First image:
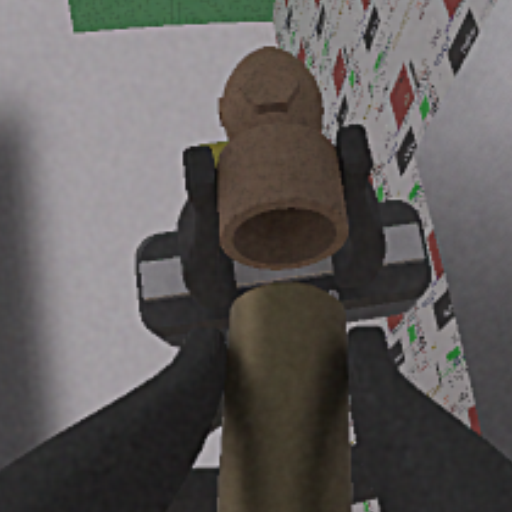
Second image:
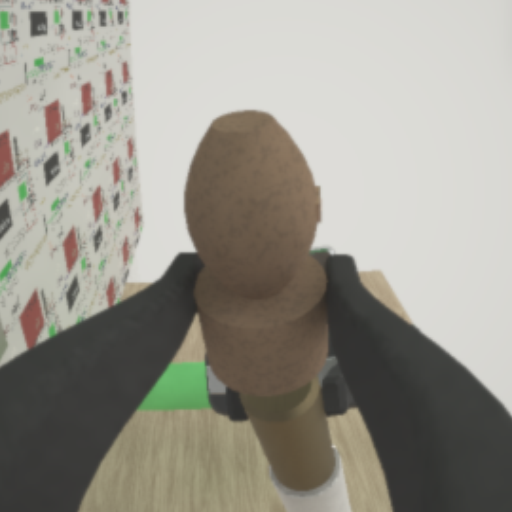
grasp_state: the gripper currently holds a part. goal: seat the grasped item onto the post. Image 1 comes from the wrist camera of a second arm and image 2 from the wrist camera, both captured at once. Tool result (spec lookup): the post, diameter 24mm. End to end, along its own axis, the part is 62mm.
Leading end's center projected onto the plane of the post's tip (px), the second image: (282, 398)
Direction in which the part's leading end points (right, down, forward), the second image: [0.06, 0.88, 0.47]
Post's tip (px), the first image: (288, 308)
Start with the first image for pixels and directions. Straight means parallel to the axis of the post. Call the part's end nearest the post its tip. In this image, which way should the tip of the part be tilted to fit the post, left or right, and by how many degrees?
Left, 6 degrees
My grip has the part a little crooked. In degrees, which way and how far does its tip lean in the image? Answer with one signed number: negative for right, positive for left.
-6°
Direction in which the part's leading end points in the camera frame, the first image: [0.11, 0.86, -0.50]
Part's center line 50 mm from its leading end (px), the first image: (270, 88)
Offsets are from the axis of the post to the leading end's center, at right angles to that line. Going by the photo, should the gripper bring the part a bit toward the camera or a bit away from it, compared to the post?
A bit toward the camera, 5.4 mm.
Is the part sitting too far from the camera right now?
Yes
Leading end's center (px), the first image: (284, 238)
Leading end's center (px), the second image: (267, 351)
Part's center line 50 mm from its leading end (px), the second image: (247, 174)
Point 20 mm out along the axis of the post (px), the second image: (265, 343)
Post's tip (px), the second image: (278, 384)
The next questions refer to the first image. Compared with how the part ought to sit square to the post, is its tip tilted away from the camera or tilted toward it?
Away from the camera
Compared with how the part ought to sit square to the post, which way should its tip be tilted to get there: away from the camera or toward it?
Toward it
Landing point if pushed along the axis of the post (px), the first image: (282, 322)
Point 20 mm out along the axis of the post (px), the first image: (289, 234)
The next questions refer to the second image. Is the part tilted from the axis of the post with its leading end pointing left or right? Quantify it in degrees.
Left, 7 deg
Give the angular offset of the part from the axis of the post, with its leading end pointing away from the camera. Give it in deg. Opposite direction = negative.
-5
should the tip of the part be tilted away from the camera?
yes
